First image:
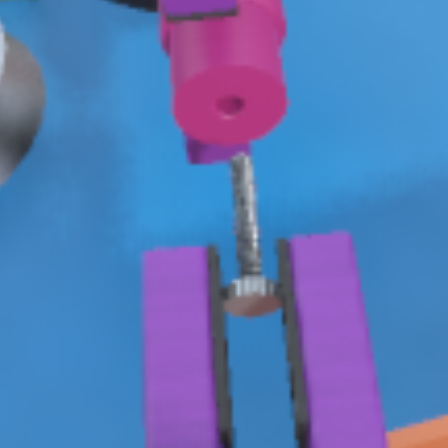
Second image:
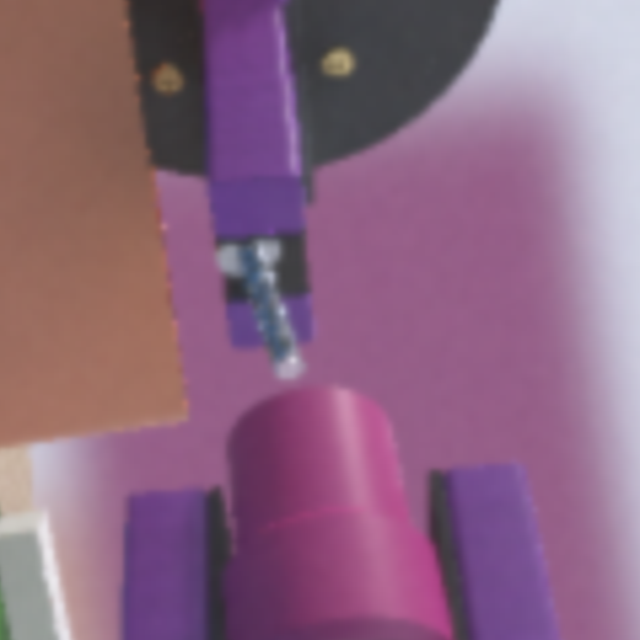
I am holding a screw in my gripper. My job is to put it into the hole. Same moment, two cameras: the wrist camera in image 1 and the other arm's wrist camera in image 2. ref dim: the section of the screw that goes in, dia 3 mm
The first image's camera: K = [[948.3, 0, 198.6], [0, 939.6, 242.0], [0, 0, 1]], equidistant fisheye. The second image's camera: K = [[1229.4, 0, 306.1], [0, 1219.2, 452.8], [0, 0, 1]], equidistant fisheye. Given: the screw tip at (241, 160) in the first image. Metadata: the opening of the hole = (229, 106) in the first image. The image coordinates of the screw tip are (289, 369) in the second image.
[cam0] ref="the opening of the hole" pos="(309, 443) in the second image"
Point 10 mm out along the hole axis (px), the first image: (234, 161)
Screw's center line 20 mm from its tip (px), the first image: (252, 298)
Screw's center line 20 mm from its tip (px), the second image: (247, 246)
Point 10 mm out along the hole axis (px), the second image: (297, 368)
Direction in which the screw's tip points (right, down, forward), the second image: [0.24, 0.73, -0.64]
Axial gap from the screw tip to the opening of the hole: 9.1 mm
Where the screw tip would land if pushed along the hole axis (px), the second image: (299, 438)
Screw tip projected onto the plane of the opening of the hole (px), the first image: (236, 110)

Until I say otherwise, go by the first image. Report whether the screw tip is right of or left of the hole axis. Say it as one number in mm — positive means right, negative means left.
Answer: 0.8

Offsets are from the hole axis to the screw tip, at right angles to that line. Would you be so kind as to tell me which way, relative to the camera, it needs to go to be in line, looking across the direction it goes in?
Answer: Toward the camera

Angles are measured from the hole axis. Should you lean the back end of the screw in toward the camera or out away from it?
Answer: toward

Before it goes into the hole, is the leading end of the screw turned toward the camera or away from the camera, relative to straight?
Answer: toward
